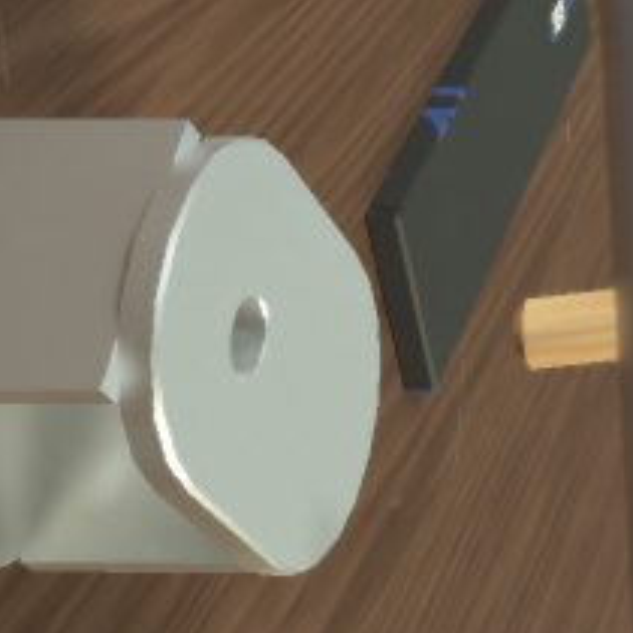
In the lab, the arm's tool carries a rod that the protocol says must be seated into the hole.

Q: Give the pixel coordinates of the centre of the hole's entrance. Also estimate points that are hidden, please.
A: (249, 337)

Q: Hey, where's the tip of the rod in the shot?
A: (518, 335)

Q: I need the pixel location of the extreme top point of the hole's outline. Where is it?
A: (253, 296)

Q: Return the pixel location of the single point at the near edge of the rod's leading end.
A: (513, 334)

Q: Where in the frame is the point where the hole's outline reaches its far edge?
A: (266, 337)

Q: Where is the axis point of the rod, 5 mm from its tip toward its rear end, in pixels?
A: (581, 328)

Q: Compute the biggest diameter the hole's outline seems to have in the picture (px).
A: 83 px

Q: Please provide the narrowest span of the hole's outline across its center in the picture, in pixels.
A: 35 px

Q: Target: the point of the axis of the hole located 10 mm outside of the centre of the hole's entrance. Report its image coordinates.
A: (361, 337)

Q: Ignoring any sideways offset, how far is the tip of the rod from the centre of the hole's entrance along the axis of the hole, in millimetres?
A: 28.7 mm

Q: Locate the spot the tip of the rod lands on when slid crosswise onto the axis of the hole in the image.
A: (571, 337)

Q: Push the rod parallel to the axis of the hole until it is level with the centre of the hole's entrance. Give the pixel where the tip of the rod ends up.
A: (168, 334)

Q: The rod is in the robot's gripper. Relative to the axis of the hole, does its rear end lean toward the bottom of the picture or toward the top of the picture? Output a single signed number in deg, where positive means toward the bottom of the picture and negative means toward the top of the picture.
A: -6.5

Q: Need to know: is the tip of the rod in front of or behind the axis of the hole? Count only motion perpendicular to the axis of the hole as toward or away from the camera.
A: in front

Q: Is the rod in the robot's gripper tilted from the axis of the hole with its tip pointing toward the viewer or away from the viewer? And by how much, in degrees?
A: toward, 6.0°
